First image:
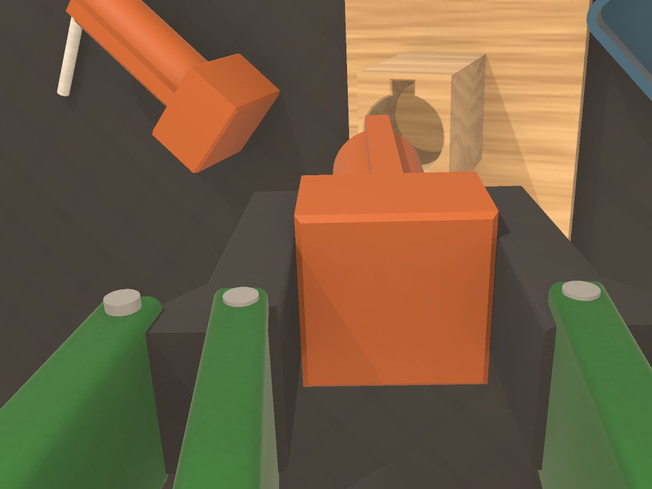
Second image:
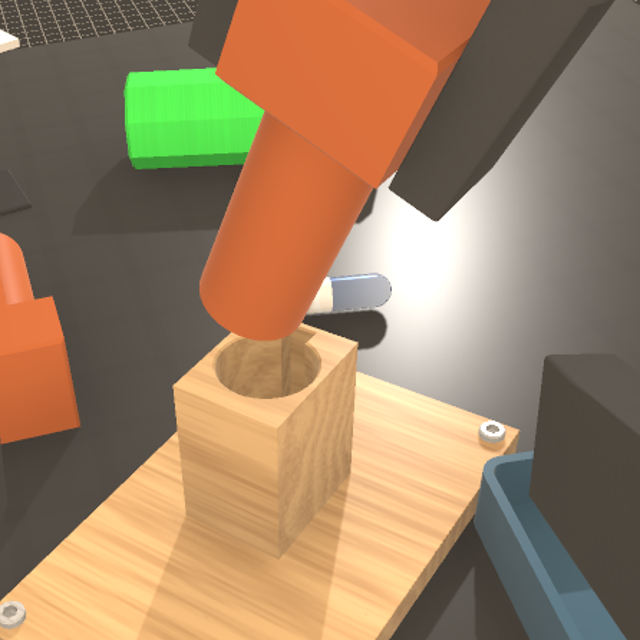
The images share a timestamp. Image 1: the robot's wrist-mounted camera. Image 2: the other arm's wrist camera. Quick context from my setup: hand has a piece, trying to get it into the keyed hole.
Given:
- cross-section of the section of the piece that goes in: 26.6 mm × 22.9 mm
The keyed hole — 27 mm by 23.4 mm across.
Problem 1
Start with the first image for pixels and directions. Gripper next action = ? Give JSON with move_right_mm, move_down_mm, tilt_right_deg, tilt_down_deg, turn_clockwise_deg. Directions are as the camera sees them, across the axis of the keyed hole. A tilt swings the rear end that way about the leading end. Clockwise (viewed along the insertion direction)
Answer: {"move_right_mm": -0.1, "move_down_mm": -4.7, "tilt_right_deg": -23, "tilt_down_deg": 1, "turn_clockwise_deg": -1}
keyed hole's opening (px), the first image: [402, 136]
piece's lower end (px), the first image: [377, 172]
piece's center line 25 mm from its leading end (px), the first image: [381, 205]
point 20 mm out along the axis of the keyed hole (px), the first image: [378, 154]
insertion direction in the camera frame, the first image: [0.41, -0.36, 0.84]
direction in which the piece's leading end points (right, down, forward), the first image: [0.02, -0.38, 0.92]
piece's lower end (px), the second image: [252, 297]
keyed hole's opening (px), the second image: [266, 363]
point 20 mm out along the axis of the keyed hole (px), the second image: [265, 288]
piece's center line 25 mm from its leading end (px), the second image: [292, 209]
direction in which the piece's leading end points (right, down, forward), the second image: [-0.24, 0.54, 0.80]
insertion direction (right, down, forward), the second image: [0.07, 0.74, 0.66]
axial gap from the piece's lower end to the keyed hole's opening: 21 mm
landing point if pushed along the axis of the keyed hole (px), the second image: [254, 374]
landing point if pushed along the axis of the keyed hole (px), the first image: [402, 152]
